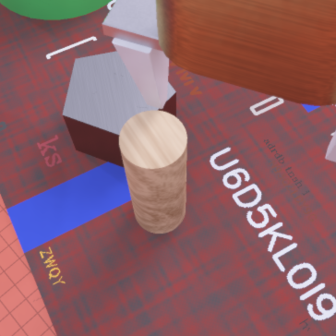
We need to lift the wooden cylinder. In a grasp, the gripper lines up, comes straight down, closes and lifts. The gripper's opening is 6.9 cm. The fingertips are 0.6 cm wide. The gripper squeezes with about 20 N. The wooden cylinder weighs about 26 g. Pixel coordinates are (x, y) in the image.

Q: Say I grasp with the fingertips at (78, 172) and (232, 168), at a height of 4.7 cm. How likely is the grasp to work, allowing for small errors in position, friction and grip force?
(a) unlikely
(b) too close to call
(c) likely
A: c
